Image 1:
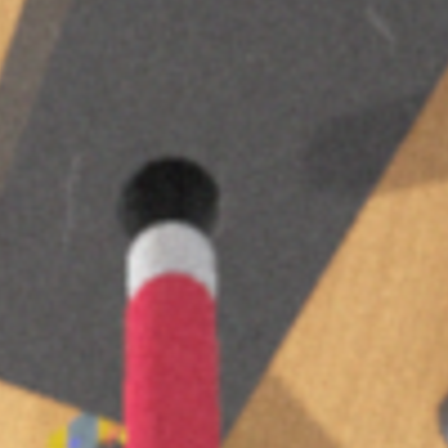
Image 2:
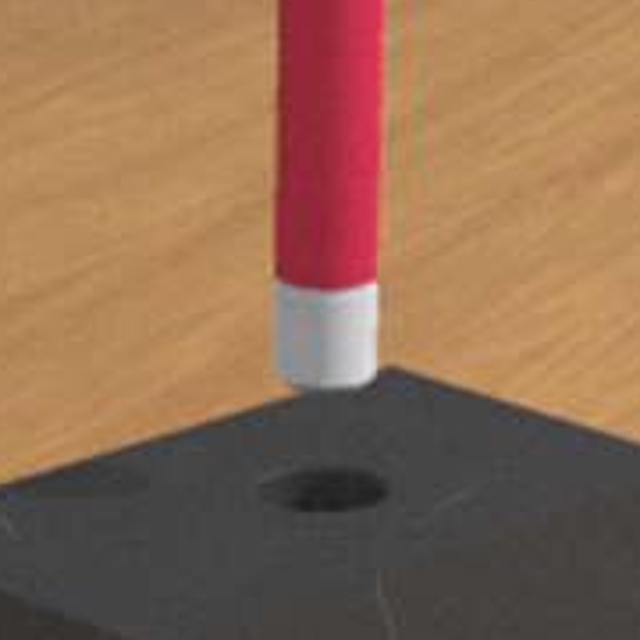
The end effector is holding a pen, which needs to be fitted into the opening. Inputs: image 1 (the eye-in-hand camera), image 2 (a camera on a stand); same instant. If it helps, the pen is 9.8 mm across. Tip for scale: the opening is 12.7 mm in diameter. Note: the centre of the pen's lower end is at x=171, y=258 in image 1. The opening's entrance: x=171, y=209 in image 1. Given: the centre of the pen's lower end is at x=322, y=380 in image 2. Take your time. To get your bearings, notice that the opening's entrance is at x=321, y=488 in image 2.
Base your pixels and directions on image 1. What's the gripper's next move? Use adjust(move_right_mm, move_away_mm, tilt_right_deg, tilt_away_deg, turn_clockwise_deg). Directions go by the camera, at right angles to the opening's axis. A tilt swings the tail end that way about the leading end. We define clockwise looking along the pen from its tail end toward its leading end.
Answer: adjust(0.0, 0.0, 0, 0, 0)
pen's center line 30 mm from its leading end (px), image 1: x=172, y=419
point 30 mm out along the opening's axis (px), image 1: x=171, y=356
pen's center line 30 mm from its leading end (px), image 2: x=329, y=75
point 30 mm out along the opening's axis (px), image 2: x=327, y=187
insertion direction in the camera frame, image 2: [-0.04, 0.96, 0.29]
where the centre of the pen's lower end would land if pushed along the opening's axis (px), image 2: x=320, y=488
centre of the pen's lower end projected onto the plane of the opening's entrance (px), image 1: x=171, y=209
